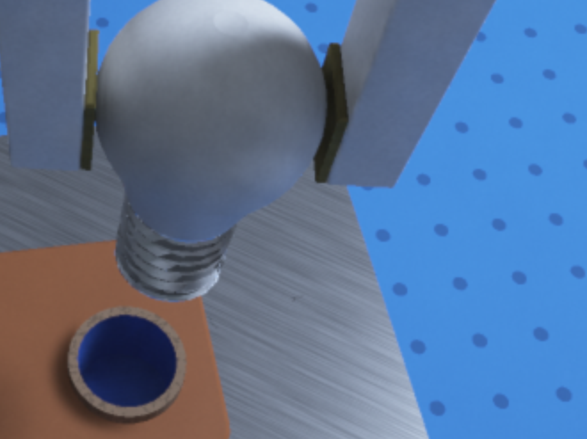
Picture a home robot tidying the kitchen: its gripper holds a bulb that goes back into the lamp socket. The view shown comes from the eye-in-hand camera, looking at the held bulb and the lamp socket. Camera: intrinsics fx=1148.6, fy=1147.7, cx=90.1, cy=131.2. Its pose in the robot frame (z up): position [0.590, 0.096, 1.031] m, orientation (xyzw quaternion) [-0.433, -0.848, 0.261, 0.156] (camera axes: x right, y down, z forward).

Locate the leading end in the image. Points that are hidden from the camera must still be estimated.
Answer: [167, 257]

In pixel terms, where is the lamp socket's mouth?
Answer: [127, 359]

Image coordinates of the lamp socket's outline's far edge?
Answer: [135, 315]

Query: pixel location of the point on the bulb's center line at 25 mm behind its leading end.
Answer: [194, 156]

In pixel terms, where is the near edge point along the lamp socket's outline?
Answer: [119, 406]

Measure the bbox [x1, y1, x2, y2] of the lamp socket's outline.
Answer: [77, 314, 176, 407]

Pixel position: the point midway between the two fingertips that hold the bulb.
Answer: [202, 138]

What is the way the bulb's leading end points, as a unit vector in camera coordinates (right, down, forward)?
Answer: [-0.10, 0.64, 0.76]

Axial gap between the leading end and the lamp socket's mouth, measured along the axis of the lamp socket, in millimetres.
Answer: 35.1 mm

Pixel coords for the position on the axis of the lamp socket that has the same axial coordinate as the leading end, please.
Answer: [142, 264]

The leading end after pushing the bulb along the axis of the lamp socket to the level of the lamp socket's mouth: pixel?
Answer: [149, 353]

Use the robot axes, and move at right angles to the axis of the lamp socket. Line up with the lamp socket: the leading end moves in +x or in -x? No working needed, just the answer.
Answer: +x

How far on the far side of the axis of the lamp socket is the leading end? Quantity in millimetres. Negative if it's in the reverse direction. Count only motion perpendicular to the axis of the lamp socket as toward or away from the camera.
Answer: 1.9

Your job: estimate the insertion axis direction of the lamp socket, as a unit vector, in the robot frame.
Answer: [0.00, 0.00, -1.00]

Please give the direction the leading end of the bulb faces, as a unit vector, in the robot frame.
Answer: [0.10, 0.00, -0.99]

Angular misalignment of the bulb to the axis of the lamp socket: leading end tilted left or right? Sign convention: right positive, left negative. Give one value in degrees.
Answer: -2.6

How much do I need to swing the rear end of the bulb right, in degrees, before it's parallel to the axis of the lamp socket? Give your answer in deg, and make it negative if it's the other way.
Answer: -2.6

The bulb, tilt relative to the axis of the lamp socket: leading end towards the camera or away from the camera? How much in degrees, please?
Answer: 5.2° towards

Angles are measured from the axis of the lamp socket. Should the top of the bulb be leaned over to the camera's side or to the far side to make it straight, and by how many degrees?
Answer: To the camera's side, 5.2 degrees.

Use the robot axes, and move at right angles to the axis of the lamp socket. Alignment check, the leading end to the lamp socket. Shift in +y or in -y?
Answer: -y
